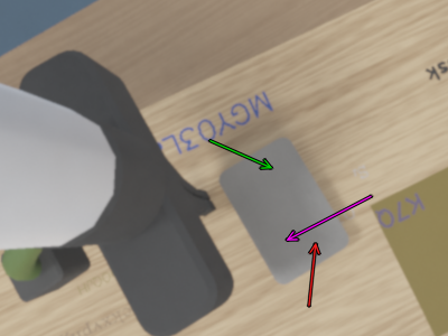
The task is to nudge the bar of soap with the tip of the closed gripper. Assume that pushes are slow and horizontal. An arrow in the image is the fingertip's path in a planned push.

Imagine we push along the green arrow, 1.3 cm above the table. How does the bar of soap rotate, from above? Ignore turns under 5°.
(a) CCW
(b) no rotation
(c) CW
c
